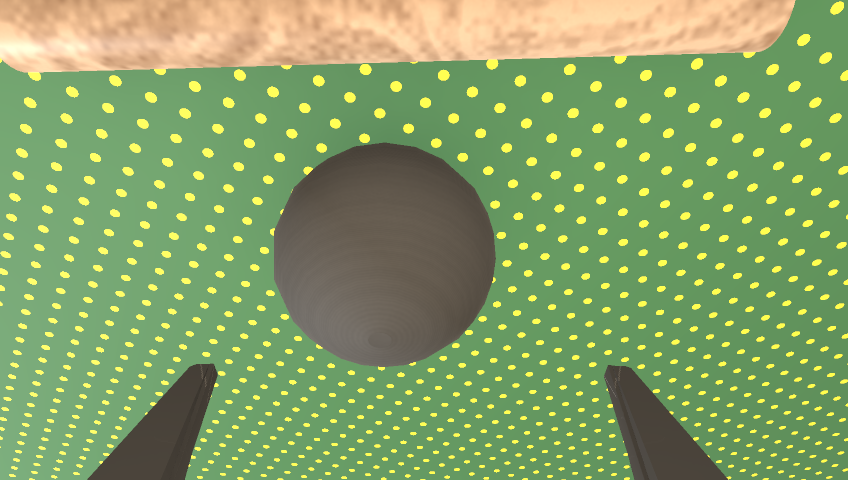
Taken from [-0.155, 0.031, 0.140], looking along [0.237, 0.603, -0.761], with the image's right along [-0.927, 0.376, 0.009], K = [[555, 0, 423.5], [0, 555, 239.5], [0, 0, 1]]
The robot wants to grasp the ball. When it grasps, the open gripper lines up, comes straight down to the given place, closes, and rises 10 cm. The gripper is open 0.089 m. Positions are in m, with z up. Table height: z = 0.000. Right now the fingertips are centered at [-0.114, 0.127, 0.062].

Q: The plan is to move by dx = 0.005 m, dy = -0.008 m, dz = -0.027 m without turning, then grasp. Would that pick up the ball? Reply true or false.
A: true

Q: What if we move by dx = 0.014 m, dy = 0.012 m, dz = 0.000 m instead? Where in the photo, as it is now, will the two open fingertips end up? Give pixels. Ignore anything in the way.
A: [194, 411] and [556, 411]

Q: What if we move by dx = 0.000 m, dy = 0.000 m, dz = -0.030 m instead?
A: [247, 275] and [576, 278]
